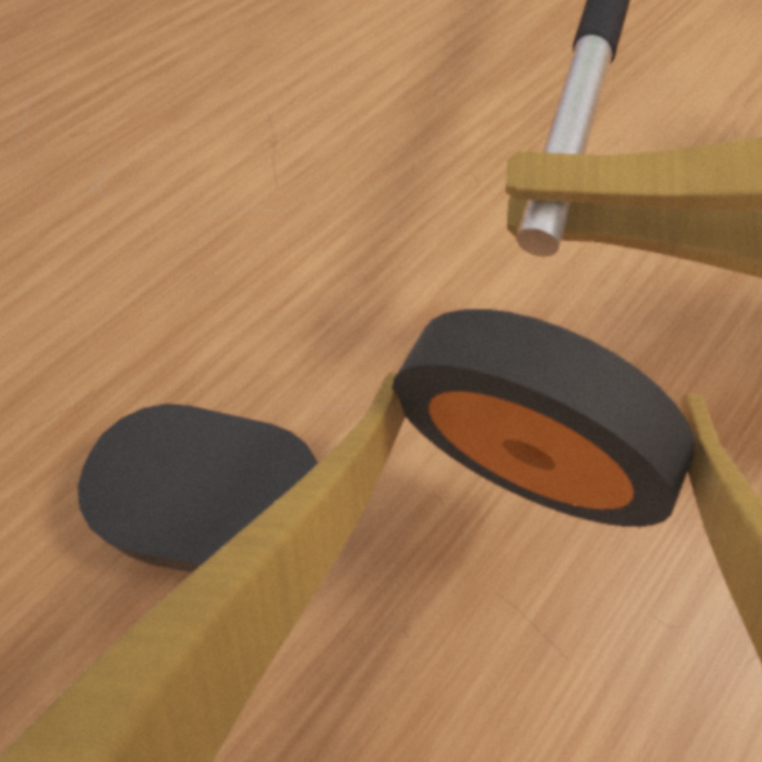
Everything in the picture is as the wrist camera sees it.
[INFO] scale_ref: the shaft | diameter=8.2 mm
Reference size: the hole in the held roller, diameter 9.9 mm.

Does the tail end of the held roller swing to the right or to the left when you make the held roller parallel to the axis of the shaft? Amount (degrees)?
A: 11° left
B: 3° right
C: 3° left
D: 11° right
D

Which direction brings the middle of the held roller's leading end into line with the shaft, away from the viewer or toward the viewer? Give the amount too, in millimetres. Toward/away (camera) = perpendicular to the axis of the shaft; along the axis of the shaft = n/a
Toward, 5.7 mm

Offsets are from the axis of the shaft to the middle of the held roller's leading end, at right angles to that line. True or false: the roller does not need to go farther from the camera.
True

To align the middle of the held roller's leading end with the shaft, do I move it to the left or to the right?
Left

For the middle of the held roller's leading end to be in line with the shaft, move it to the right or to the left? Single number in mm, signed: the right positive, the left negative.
-10.4

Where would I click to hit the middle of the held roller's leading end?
(555, 400)

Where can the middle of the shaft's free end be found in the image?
(537, 242)

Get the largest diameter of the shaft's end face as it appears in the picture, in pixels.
44 px

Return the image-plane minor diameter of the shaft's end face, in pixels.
27 px

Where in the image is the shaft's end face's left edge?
(516, 236)

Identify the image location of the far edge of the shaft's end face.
(535, 255)

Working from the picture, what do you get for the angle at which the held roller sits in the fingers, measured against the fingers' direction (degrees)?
42°

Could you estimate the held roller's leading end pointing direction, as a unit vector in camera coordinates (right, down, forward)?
[0.39, -0.82, 0.41]

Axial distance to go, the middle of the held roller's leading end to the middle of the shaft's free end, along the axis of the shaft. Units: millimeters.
27.2 mm

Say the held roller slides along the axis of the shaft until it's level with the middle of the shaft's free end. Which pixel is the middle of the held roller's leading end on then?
(586, 275)
